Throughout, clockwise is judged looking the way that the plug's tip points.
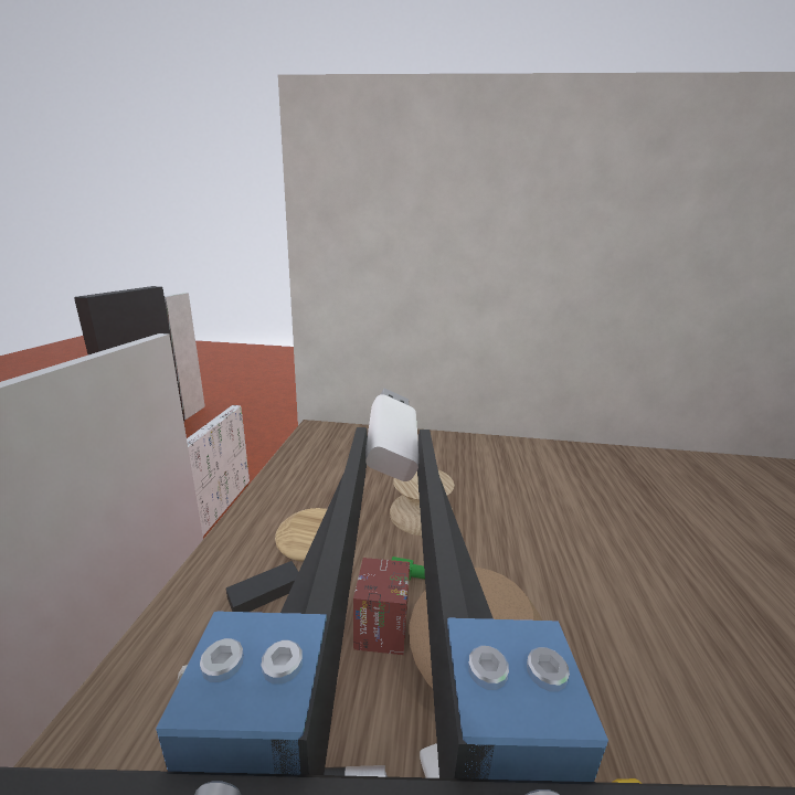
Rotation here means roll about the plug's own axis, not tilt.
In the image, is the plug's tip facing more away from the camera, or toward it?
away
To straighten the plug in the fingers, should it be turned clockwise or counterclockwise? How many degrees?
counterclockwise, 25°
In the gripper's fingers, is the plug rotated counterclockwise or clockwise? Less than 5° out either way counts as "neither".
clockwise
